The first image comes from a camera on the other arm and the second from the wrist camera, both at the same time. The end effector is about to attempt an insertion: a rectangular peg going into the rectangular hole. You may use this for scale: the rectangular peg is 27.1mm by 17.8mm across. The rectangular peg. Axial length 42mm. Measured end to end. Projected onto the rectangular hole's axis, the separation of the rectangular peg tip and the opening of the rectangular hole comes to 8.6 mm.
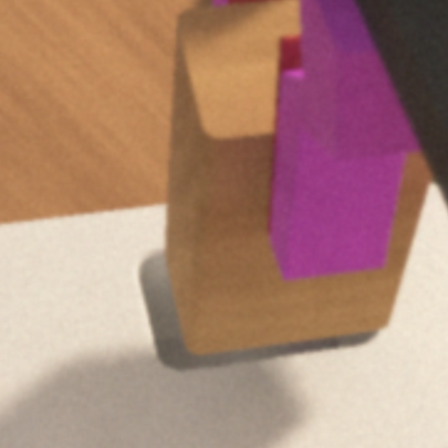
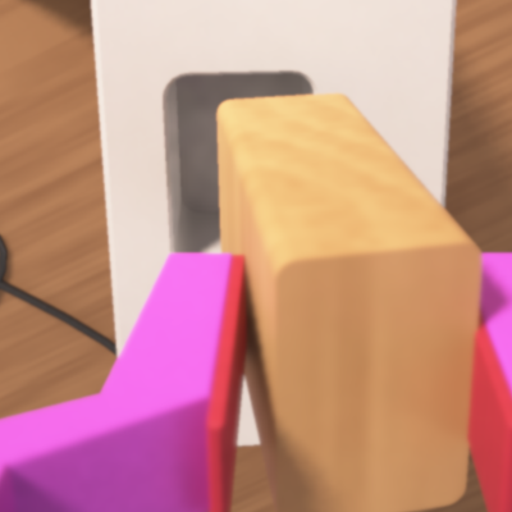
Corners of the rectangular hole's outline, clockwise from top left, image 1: (132, 255), (343, 228), (381, 340), (161, 371)
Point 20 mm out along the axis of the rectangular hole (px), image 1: (264, 192)

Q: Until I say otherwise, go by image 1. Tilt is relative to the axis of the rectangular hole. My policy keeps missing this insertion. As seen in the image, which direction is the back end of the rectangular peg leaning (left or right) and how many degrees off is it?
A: Right, 2 degrees

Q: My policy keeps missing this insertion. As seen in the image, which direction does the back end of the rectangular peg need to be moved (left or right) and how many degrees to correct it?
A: Left, 2 degrees
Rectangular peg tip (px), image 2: (285, 192)
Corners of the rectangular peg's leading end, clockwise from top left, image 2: (216, 100), (351, 92), (347, 274), (222, 287)
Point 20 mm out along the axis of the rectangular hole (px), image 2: (244, 240)
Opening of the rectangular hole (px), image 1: (255, 297)

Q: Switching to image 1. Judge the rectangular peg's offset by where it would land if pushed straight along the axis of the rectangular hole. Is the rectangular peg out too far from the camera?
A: No
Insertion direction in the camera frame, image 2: [-0.08, -0.29, 0.95]
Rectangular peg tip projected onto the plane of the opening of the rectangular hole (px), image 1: (272, 327)
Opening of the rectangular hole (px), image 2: (242, 175)

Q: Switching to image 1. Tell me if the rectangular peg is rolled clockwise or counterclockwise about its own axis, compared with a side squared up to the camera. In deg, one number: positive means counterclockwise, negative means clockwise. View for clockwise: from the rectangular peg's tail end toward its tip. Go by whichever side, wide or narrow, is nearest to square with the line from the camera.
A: 21
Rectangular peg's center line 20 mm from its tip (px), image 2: (319, 265)

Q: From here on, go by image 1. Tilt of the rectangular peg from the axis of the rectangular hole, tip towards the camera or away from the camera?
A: Away

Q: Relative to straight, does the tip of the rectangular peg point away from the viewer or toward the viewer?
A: away
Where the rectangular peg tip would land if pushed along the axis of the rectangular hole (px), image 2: (281, 167)
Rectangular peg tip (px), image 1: (276, 285)

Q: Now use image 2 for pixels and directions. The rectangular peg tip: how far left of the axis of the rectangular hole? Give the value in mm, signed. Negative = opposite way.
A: -5.7

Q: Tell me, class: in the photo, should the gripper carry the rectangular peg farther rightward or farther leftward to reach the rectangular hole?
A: It should carry it farther leftward.
